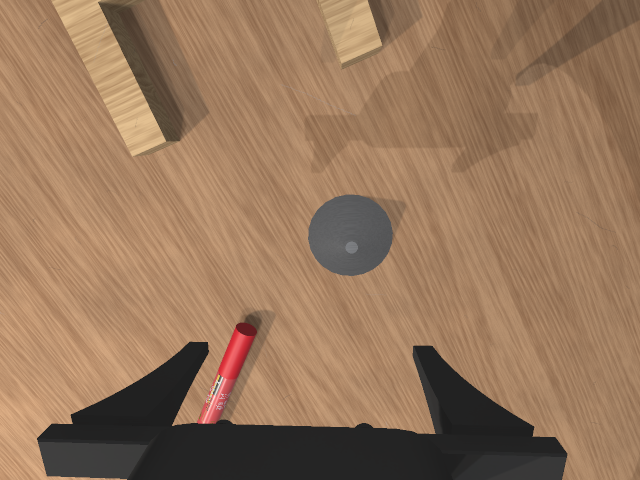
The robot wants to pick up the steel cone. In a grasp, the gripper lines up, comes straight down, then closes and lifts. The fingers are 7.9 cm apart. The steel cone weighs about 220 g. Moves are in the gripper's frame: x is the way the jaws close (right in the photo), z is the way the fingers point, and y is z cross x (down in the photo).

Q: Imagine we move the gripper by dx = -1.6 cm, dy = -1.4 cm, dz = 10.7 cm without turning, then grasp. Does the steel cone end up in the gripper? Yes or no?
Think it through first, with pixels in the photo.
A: Open fingertips: (235, 238) and (355, 238)
Their height above the table: 1.6 cm
Way in: a finger hits the steel cone at (357, 245).
Answer: No

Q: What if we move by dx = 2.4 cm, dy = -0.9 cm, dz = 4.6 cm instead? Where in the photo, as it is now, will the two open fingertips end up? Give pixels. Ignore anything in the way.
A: (285, 281) and (445, 283)

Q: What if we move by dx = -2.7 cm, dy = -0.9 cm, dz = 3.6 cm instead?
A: (176, 287) and (341, 289)

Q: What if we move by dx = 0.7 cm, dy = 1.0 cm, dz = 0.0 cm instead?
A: (227, 368) and (428, 372)

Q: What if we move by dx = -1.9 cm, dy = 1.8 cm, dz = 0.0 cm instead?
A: (165, 384) and (361, 389)

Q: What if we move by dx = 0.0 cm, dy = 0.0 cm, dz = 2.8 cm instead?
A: (228, 313) and (400, 316)

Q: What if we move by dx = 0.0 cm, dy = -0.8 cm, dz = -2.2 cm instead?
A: (183, 363) and (428, 368)
